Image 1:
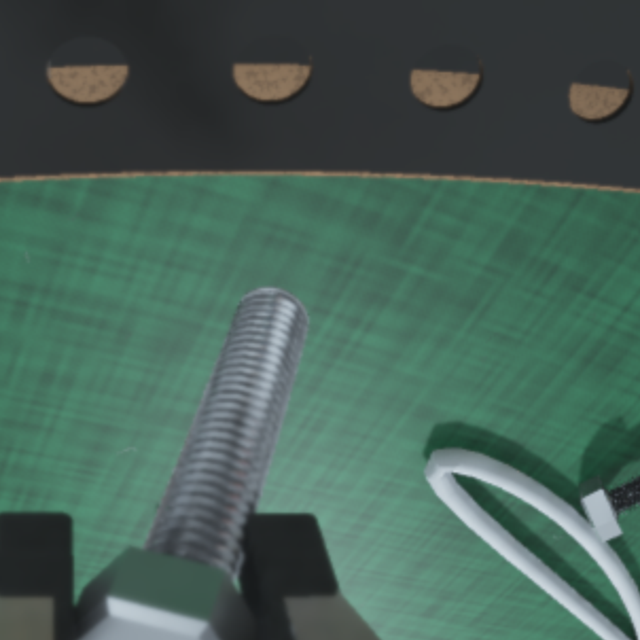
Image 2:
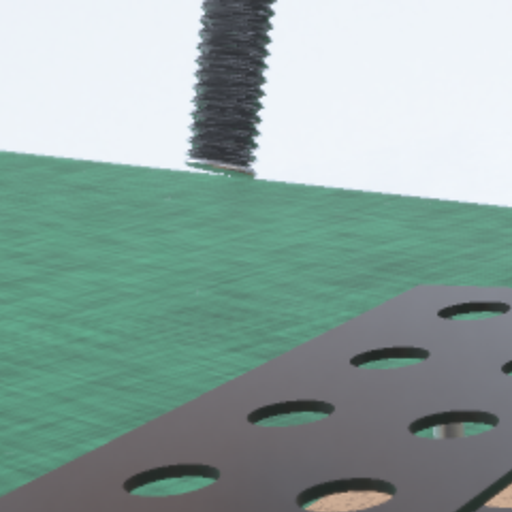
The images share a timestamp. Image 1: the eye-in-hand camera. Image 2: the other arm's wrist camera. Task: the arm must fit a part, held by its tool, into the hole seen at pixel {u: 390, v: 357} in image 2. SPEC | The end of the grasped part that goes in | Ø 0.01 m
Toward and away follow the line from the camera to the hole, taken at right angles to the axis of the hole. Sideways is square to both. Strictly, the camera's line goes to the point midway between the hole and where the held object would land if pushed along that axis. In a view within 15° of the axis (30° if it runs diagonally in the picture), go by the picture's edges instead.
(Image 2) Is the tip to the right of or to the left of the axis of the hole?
left
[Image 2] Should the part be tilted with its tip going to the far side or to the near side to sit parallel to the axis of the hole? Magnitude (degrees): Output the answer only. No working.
13.7° to the far side
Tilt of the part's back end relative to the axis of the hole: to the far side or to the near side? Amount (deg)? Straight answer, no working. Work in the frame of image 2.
13.7° to the far side
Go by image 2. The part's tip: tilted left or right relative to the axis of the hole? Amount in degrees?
15.3° left
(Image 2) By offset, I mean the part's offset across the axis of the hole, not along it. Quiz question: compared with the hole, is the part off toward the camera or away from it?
Away from it
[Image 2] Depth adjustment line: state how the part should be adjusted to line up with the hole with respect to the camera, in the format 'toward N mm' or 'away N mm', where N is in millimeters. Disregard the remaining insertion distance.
toward 14.9 mm
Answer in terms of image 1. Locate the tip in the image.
(273, 316)
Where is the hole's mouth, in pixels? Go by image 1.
(273, 70)
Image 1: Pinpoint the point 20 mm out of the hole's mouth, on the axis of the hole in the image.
(302, 145)
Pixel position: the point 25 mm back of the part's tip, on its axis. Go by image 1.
(233, 437)
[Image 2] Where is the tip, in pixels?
(220, 171)
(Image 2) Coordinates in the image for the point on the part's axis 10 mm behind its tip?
(228, 93)
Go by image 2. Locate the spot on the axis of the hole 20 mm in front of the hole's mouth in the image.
(371, 204)
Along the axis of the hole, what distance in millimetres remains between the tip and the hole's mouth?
23.6 mm
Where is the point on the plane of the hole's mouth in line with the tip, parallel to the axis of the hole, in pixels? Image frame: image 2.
(247, 346)
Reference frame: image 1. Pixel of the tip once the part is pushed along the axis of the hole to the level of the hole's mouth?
(248, 213)
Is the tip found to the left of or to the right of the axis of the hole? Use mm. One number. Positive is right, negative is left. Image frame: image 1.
-9.7
